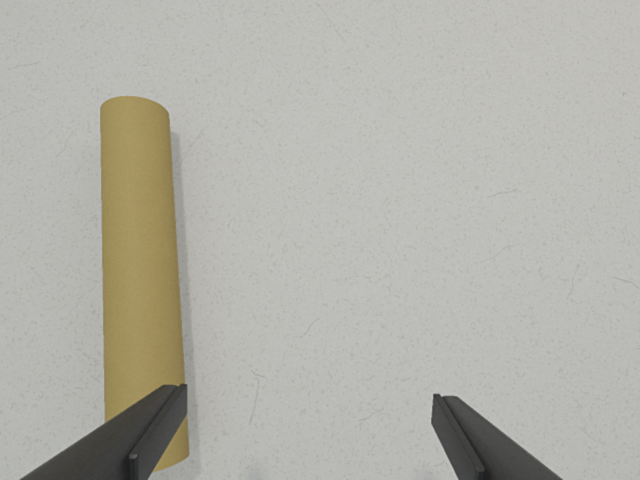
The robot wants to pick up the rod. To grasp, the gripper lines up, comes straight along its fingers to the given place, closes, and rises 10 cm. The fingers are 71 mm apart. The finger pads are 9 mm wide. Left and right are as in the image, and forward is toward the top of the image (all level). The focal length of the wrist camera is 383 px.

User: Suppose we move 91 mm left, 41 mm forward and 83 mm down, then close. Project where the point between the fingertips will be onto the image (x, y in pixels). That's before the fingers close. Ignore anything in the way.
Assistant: (137, 289)

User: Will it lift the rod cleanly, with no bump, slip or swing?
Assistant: Yes.

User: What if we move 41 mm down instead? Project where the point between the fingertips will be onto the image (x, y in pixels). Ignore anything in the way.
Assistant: (310, 383)

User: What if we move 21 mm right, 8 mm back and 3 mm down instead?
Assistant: (382, 431)
